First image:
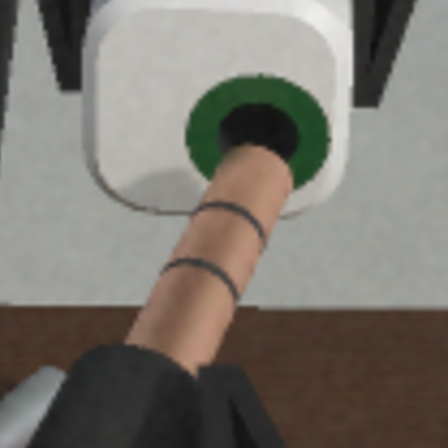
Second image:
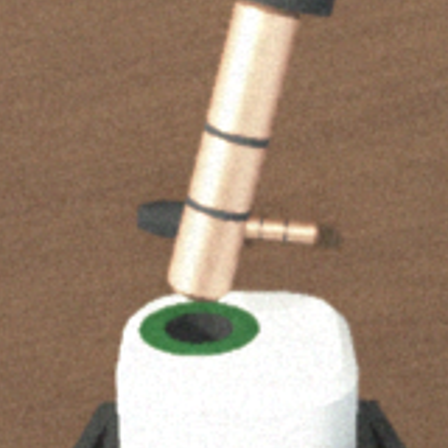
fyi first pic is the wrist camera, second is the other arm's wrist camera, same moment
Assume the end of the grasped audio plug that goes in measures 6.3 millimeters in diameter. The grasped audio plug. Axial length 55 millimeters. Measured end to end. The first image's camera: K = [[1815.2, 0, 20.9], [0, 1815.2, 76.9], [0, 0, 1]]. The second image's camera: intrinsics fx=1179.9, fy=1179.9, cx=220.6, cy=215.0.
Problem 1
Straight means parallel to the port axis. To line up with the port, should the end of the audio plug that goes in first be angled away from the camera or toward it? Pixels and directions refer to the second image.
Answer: away
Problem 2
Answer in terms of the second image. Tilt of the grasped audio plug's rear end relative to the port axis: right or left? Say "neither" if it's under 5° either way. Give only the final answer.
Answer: right
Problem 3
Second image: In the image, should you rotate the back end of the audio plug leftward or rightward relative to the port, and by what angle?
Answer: Leftward, 14.9°
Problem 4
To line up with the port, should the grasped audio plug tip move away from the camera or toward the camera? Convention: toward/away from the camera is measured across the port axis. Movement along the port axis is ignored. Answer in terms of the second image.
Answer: toward
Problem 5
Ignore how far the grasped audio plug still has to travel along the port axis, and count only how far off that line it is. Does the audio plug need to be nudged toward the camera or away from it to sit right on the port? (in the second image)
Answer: Toward it
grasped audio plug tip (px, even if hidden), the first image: (258, 170)
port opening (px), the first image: (257, 137)
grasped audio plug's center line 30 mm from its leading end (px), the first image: (141, 406)
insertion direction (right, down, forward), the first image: [0.14, -0.48, 0.87]
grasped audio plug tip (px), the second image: (196, 293)
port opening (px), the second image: (199, 327)
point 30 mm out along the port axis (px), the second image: (191, 32)
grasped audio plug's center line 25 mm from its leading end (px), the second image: (258, 52)
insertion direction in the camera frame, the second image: [0.02, 0.93, 0.37]
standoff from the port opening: 3 mm
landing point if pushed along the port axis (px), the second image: (197, 321)
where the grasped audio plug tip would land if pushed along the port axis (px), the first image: (259, 151)
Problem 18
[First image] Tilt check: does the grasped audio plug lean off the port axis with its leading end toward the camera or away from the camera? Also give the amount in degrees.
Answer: toward, 5.2°
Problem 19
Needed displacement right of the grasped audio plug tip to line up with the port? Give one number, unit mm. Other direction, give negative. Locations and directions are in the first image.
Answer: 0
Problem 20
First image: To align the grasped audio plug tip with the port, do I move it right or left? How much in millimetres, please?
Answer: 0 mm
